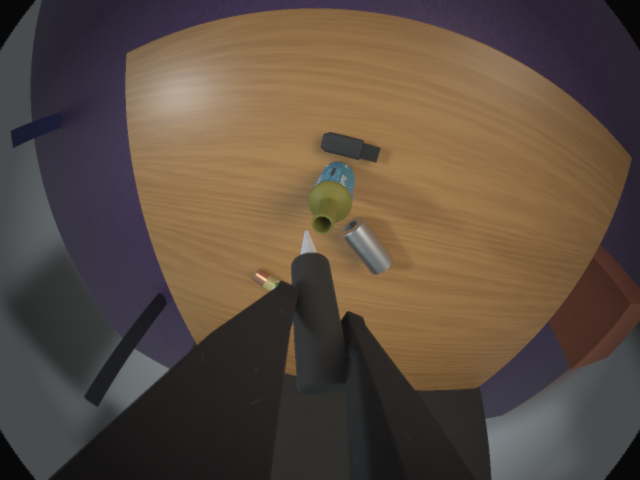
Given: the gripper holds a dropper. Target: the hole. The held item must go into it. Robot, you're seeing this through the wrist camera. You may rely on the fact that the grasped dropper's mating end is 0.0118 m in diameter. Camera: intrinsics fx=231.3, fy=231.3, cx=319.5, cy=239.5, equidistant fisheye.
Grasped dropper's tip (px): (306, 232)
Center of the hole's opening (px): (322, 224)
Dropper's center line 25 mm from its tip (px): (309, 261)
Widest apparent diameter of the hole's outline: 18 px
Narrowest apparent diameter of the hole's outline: 16 px
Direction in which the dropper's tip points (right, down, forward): [-0.11, -0.64, 0.76]
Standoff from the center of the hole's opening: 18.3 mm
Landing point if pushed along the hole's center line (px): (312, 218)

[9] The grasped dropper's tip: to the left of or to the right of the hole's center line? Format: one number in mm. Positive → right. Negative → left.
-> -7.7

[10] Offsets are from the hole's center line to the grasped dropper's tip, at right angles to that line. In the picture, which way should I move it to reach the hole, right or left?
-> right

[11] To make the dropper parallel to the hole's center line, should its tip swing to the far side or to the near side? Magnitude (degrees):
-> Far side, 3°

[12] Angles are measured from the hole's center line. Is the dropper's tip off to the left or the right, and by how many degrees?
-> The left, 18°

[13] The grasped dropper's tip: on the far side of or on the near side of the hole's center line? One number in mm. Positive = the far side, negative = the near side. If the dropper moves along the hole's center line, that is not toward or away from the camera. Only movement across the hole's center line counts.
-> -1.7

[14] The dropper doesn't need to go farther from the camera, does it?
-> Yes, it does.
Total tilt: 18°
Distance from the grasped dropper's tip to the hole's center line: 7.9 mm
